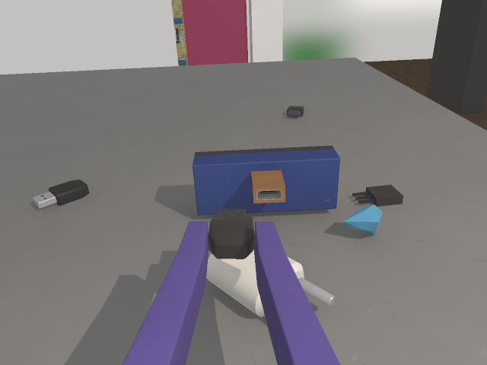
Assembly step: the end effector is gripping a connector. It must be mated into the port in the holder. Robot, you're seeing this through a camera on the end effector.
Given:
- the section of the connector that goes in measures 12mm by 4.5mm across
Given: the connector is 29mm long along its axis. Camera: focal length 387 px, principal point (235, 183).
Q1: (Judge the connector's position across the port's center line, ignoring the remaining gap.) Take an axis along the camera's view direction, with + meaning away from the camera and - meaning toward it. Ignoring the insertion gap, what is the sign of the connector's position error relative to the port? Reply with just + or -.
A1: -
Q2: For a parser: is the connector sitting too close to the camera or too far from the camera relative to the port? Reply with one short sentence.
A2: It is too close to the camera.
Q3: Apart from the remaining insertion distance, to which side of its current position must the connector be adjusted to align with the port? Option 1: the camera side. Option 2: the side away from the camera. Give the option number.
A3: 2
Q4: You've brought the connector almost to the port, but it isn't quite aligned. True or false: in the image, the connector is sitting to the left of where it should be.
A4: True
